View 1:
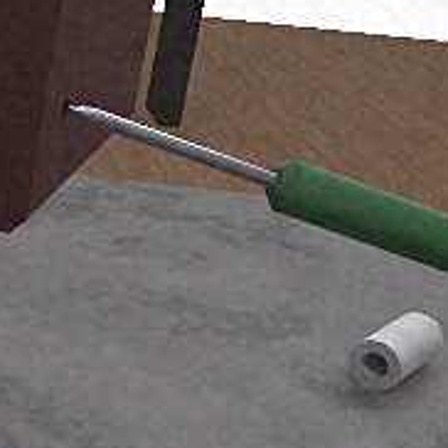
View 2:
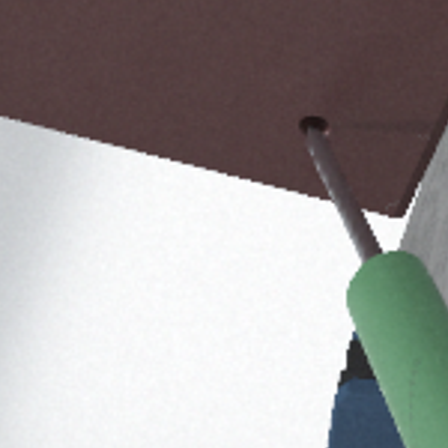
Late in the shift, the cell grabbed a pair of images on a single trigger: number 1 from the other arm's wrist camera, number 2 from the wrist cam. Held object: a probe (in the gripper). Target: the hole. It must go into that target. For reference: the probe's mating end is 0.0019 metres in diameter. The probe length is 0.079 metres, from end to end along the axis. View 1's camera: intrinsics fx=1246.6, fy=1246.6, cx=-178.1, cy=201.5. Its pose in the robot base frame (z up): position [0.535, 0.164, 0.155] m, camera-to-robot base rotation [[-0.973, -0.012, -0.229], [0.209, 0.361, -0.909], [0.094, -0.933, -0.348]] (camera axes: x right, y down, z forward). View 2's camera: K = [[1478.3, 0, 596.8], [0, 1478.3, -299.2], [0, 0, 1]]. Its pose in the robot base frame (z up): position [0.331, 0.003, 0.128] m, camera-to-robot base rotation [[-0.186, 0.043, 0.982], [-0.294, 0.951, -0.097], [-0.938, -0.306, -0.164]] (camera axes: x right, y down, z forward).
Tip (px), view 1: [67, 107]
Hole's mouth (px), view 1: [65, 110]
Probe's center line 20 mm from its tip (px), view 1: [220, 162]
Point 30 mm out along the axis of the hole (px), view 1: [340, 167]
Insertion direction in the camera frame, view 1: [-0.90, -0.23, 0.37]
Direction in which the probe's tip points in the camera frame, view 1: [-0.93, -0.31, -0.18]
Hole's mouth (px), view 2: [314, 126]
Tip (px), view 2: [309, 127]
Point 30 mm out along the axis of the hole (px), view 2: [240, 431]
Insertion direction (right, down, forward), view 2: [0.03, -0.55, 0.84]
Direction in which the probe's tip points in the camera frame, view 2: [-0.38, -0.17, 0.91]
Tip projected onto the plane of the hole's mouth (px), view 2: [310, 125]
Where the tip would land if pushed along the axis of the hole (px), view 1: [66, 106]
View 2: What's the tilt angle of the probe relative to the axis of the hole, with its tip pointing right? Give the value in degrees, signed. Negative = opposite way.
-18
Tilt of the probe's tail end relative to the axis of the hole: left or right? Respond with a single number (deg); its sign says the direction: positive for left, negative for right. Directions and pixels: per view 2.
-18
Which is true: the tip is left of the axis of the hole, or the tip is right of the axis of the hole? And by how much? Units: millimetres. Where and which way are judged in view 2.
0.4 mm left
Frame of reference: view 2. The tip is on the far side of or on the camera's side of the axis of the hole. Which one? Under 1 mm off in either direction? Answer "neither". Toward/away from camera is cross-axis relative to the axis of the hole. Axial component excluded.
neither
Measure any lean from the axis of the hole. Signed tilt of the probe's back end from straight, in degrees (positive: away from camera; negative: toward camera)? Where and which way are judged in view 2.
-28°
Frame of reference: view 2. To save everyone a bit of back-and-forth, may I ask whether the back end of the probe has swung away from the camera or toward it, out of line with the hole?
Toward
